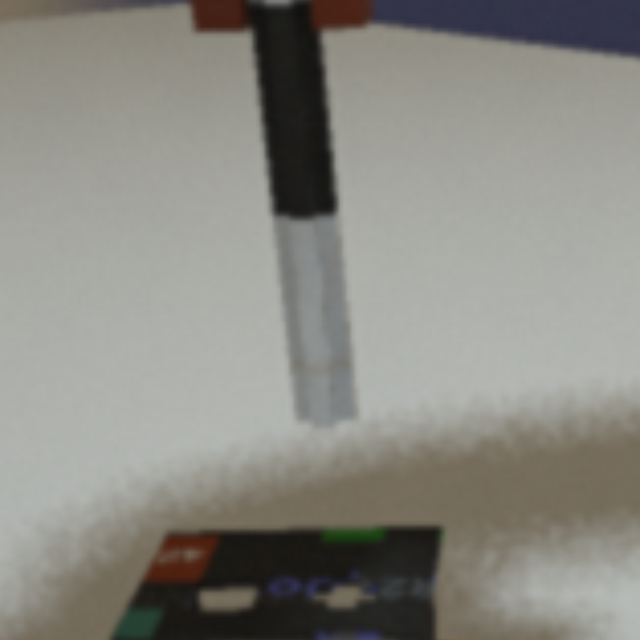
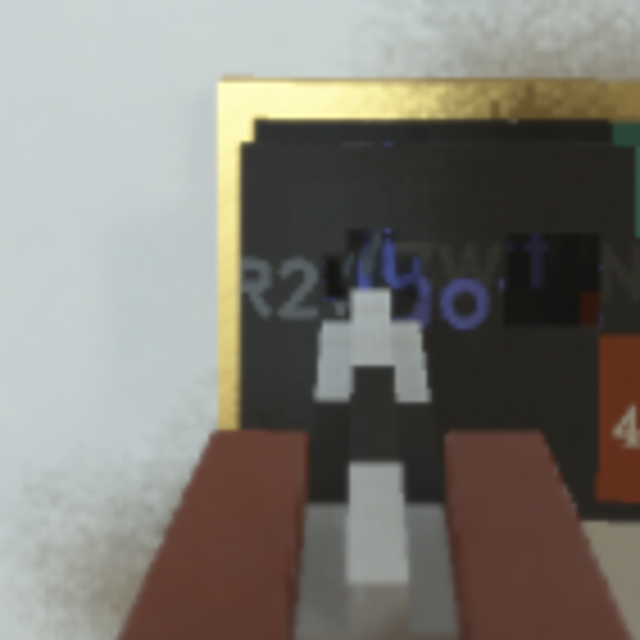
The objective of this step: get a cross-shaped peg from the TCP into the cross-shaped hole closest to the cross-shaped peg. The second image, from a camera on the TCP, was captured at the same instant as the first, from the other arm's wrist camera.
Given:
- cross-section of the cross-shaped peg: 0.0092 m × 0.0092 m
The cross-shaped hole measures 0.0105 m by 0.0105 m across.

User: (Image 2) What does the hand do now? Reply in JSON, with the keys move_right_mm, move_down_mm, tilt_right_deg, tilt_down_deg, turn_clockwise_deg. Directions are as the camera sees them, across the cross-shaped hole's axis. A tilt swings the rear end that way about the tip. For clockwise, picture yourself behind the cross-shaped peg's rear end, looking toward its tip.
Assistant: {"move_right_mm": 0.0, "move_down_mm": 0.0, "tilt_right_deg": 0, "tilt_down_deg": 0, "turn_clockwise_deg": 0}
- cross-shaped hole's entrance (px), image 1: (343, 591)
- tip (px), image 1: (327, 417)
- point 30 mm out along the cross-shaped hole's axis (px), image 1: (327, 417)
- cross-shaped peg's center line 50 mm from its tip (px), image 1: (292, 81)
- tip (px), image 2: (370, 339)
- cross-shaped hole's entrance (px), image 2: (371, 280)
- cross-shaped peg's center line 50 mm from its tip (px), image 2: (373, 486)
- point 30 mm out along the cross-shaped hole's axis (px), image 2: (370, 340)
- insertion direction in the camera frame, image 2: [0.00, -0.09, 1.00]
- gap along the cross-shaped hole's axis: 30 mm
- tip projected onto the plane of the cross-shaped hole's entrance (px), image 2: (371, 280)
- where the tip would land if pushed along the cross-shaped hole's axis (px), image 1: (343, 591)
